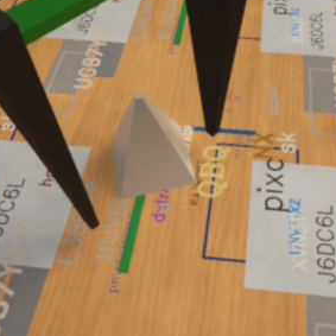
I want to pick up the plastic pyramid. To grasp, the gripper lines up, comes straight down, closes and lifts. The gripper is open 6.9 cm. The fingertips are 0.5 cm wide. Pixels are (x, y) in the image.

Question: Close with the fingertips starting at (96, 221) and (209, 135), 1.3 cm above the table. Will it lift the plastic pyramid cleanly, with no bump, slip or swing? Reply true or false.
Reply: false
